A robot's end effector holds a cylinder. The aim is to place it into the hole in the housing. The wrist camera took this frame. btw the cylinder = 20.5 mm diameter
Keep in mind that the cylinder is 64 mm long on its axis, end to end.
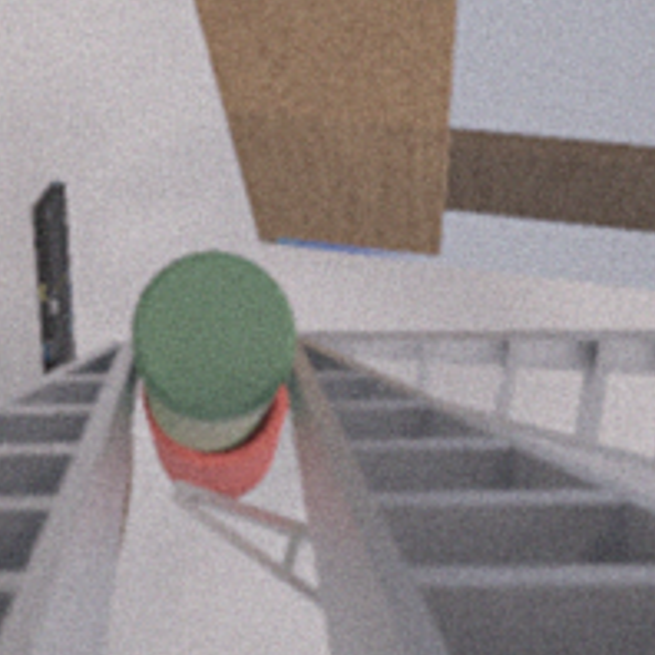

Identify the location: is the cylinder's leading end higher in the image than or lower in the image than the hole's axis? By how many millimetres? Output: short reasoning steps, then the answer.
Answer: Leading end at (205, 387), hole at (214, 387)
Gap along the axis ≈ 3.9 mm
Pushed straight in, it lands at (205, 392)
Its miss has a component of 4.9 px down in the image
Scale that way ≈ 5.89 px/mm
Offset = 4.9 / 5.89 = 0.8 mm
Answer: lower, 0.8 mm

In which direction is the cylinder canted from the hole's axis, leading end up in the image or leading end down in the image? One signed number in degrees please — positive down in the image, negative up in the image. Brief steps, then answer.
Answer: Leading end at (205, 387)
50 mm back along its center line: (211, 348)
If it were straight, that would be at (202, 309)
The difference has a component of 38.6 px down in the image
At about 7.55 px/mm, that's 38.6 / 7.55 = 5.1 mm
Its rear end leans asin(5.1 / 50) = 6° that way, so its leading end points up in the image
Answer: -6
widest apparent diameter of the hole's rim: 128 px
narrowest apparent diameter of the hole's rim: 122 px
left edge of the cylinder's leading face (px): (153, 387)
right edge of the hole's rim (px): (276, 386)
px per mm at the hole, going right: 5.7
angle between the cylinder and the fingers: 24 degrees
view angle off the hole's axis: 12 degrees
